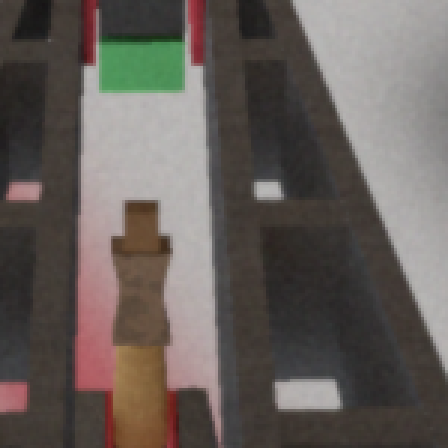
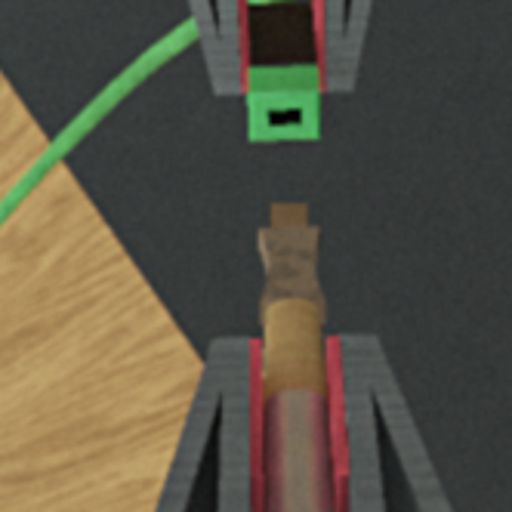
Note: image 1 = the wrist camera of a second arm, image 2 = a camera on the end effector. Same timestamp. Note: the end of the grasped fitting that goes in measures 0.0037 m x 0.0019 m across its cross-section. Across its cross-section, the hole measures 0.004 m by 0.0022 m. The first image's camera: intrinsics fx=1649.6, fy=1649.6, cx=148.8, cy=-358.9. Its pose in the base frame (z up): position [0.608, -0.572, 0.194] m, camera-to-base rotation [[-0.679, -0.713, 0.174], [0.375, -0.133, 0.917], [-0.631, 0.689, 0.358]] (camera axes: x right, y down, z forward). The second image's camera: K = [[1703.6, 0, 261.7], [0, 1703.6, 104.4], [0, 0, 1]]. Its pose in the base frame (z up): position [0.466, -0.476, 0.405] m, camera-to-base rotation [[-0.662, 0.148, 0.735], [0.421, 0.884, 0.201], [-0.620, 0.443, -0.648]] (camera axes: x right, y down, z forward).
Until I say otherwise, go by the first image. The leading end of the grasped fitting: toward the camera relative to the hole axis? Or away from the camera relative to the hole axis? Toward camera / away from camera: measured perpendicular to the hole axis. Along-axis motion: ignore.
Away
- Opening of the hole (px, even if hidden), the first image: (141, 72)
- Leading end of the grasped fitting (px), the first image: (141, 206)
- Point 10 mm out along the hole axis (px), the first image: (141, 154)
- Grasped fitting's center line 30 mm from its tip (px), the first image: (141, 418)
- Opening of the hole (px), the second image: (284, 117)
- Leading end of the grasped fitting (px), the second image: (288, 210)
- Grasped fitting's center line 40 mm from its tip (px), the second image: (298, 472)
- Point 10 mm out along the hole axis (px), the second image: (286, 163)
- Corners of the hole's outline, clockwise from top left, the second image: (267, 109), (302, 108), (302, 125), (267, 126)
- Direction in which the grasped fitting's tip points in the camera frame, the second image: [-0.01, -0.50, 0.87]
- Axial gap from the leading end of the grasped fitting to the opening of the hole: 17.7 mm
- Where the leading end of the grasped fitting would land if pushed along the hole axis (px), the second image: (285, 125)
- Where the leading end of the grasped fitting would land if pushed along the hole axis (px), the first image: (142, 65)
